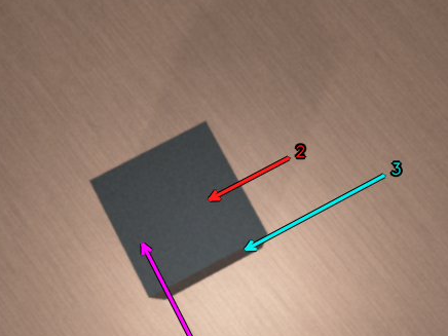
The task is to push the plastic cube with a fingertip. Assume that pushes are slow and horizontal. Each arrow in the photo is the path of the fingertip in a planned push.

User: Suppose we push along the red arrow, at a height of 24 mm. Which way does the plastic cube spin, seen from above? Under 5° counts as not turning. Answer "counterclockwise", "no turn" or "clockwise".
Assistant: no turn
